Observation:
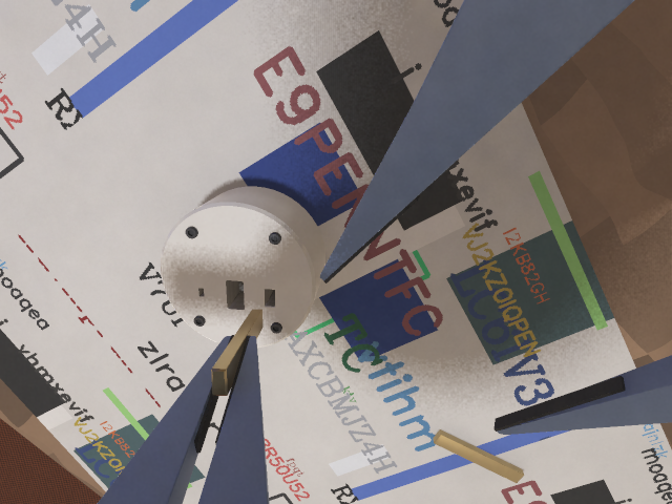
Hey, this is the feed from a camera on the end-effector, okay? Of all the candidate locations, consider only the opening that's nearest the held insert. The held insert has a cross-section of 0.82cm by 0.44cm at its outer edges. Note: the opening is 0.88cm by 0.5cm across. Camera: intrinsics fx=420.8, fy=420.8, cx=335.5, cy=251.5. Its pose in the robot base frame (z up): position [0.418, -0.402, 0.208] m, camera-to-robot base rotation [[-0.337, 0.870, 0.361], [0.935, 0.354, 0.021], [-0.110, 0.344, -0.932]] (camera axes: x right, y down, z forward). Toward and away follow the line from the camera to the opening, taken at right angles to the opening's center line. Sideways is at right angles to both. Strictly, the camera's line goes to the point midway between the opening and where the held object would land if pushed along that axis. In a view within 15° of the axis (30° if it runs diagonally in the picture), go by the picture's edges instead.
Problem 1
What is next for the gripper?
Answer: Swing the held insert's tail end 12 degrees farther from the camera, pivoting on its tip. Turn it 3 degrees clockwise, as seen from its tail end. Then push it straight in.
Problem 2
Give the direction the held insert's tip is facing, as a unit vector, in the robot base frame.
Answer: [0.21, -0.03, -0.98]
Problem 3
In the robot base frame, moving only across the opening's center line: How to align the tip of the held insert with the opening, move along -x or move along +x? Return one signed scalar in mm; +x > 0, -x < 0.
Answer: 0.2
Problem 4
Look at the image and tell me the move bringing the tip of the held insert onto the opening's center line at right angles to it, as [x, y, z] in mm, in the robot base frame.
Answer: [0.2, 0.1, 0.0]
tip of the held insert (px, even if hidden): (257, 318)
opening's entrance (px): (269, 298)
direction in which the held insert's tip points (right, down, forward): [0.01, -0.16, 0.99]
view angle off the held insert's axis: 21 degrees
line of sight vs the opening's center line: 31 degrees
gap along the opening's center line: 19.3 mm
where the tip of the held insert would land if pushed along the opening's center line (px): (269, 297)
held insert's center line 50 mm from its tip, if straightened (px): (212, 396)
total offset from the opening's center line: 0.2 mm
